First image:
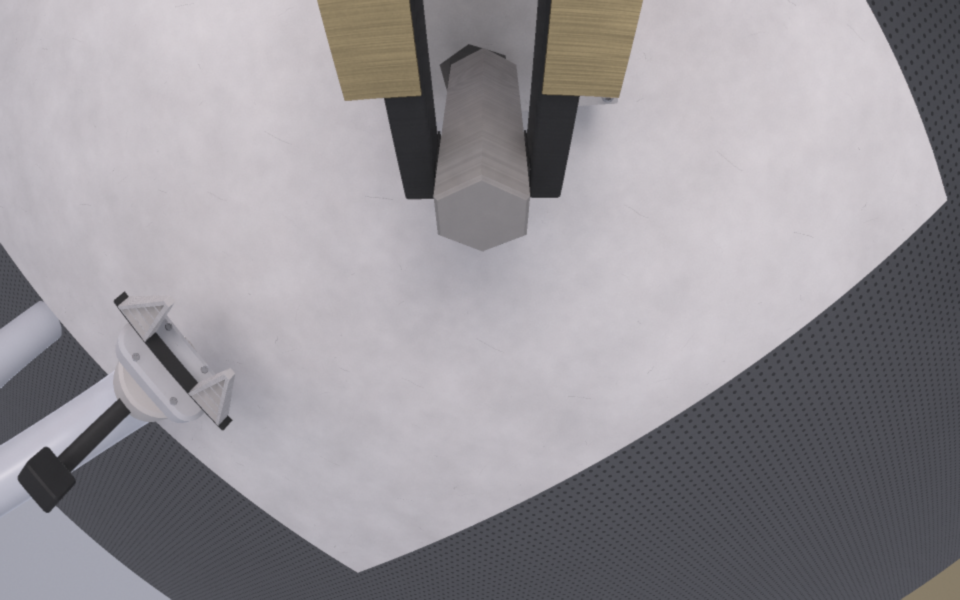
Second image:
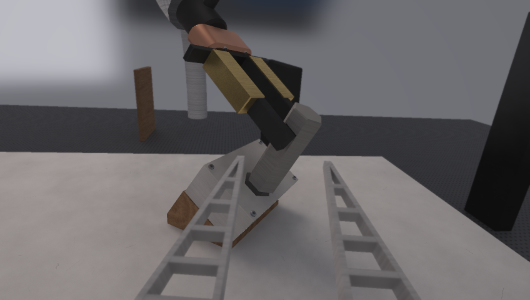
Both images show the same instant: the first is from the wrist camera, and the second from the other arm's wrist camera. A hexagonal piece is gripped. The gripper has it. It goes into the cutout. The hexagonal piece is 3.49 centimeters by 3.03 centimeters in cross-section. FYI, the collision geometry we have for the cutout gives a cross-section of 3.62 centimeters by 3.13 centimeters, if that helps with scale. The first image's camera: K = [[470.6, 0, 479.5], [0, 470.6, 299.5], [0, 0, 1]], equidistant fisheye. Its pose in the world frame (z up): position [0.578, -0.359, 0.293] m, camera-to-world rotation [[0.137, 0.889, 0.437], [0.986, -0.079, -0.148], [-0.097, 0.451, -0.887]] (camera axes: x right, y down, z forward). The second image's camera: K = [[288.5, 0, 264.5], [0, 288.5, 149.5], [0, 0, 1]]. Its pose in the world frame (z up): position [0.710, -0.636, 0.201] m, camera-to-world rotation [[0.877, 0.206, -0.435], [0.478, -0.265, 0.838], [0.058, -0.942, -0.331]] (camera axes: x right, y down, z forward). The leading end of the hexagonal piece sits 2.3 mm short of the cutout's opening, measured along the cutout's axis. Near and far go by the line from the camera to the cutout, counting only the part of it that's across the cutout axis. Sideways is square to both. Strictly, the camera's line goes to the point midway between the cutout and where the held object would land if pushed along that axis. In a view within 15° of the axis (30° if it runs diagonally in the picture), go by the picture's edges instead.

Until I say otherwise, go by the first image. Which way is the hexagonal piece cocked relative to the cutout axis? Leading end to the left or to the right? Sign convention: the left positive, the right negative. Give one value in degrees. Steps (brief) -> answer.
Leading end at (483, 79)
50 mm back along its center line: (483, 136)
If it were straight, that would be at (484, 149)
The difference has a component of 1.6 px to the left
At about 2.5 px/mm, that's 1.6 / 2.5 = 0.6 mm
Its tail end leans asin(0.6 / 50) = 1° that way, so its leading end points to the right
=> -1
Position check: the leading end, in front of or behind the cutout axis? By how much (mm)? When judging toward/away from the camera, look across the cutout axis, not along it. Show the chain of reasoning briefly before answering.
The first image: leading end at (483, 79), cutout at (475, 74)
The second image: leading end at (261, 182), cutout at (257, 184)
Let g be the gap along the axis, d the offset away from the first image's camera, and s the offset to the right in the first image
s ≈ 3.9 mm
In the first image it looks 2.2 mm out along the axis: 0.57 g + 0.82 d - 0.01 s = 2.2
In the second image it looks 3.9 mm out along the axis: 0.79 g - 0.17 d + 0.58 s = 3.9
Solving: g = 2.3 mm, d = 1.1 mm
=> Behind, 1.1 mm
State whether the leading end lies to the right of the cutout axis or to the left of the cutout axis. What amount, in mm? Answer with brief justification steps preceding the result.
Leading end at (483, 79), cutout at (475, 74)
Gap along the axis ≈ 2.3 mm
Pushed straight in, it lands at (483, 76)
Its miss has a component of 8.2 px to the right
Scale that way ≈ 2.09 px/mm
Offset = 8.2 / 2.09 = 3.9 mm
=> Right, 3.9 mm
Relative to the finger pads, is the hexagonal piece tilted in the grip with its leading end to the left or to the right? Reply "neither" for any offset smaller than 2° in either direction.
neither
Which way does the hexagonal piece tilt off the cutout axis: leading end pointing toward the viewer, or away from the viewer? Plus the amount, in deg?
Away, 8°
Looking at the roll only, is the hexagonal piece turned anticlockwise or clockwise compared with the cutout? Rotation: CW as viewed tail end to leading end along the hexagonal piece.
Clockwise
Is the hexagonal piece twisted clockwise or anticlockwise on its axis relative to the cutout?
Clockwise
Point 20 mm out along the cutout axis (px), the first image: (475, 99)
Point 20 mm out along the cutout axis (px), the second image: (267, 173)
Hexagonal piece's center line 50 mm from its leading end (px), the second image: (284, 149)
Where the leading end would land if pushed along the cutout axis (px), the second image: (260, 184)
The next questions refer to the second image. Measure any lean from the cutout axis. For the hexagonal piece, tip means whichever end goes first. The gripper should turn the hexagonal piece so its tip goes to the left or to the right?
So the tip goes to the left.
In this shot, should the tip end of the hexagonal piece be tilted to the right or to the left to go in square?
It should be tilted to the left.
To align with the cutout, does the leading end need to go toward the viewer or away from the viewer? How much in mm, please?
Toward, 3.5 mm
